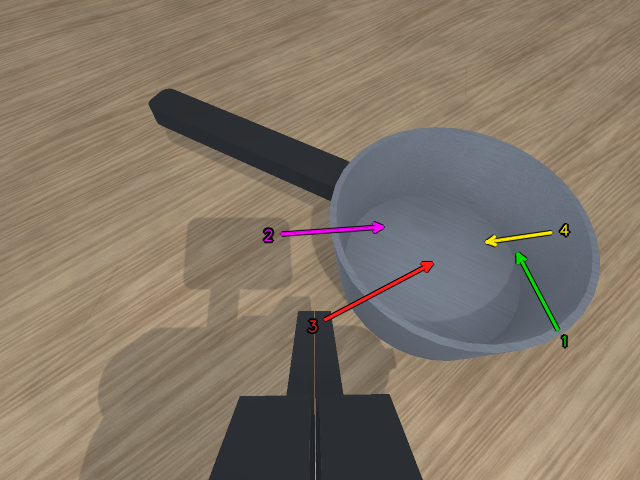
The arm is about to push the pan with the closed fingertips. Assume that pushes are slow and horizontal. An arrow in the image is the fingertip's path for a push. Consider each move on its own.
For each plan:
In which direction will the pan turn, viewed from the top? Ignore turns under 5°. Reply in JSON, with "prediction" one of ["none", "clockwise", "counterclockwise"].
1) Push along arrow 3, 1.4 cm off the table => {"prediction": "counterclockwise"}
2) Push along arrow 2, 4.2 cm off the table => {"prediction": "none"}
